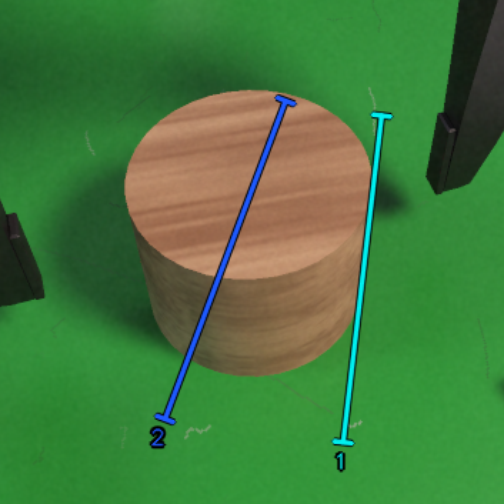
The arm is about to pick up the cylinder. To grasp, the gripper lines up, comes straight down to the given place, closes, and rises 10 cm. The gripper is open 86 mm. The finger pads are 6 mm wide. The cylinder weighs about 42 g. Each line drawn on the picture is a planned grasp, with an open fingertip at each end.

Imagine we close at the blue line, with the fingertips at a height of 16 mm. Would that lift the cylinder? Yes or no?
Yes
